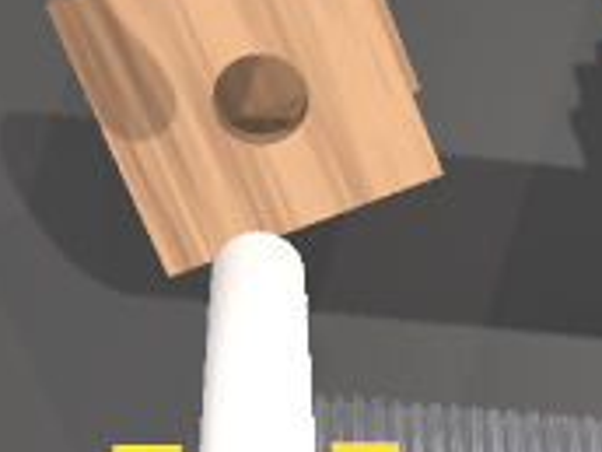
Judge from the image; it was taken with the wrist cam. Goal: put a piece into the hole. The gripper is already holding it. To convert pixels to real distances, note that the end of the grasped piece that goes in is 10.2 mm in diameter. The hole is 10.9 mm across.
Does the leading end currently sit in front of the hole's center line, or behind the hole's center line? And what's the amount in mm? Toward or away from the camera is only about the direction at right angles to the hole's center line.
behind, 16.1 mm
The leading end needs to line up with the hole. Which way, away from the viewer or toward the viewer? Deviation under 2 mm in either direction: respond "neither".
toward
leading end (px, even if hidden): (257, 271)
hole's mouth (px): (260, 99)
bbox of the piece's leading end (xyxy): [216, 232, 299, 309]
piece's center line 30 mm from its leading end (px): (257, 400)
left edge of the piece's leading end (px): (216, 271)
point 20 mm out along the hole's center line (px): (260, 161)
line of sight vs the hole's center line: 18.3°
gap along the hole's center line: 11.1 mm
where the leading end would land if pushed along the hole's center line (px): (257, 232)
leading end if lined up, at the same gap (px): (260, 132)
